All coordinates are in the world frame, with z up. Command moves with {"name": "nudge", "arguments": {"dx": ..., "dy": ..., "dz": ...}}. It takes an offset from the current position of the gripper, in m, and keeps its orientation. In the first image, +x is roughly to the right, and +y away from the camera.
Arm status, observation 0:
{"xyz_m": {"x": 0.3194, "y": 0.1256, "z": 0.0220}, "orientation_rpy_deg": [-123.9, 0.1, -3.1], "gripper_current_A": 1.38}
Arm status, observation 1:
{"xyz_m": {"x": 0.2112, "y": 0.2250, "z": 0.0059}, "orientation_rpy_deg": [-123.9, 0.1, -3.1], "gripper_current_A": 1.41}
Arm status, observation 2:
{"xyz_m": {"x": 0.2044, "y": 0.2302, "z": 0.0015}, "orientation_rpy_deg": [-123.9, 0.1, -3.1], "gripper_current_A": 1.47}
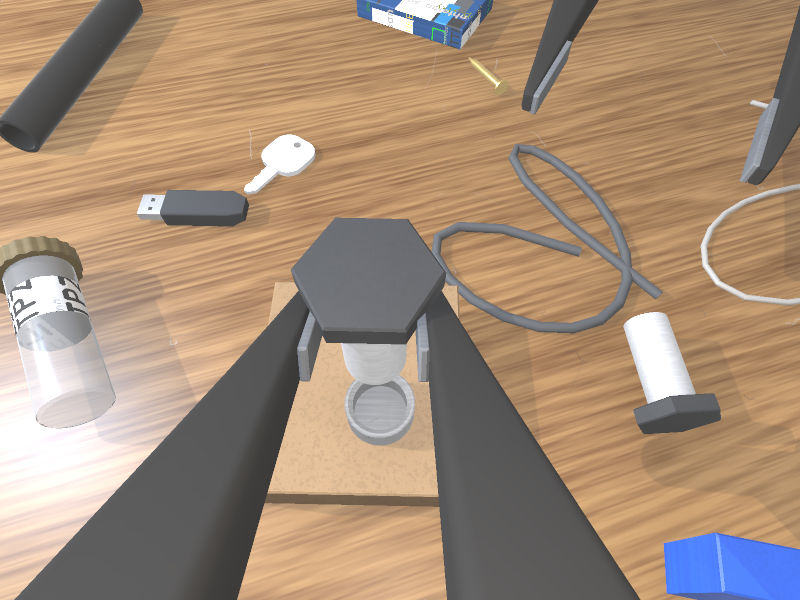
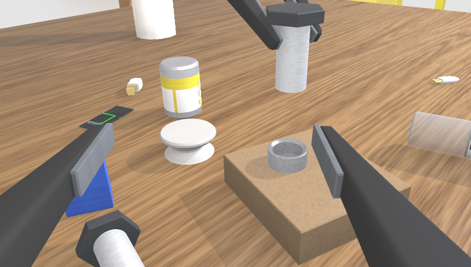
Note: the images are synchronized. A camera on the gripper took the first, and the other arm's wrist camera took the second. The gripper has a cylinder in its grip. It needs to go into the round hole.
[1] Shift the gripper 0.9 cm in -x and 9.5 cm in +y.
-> {"name": "nudge", "arguments": {"dx": -0.0090, "dy": 0.0950, "dz": 0.0000}}
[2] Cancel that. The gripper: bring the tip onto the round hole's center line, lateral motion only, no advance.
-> {"name": "nudge", "arguments": {"dx": 0.0001, "dy": 0.0002, "dz": 0.0000}}
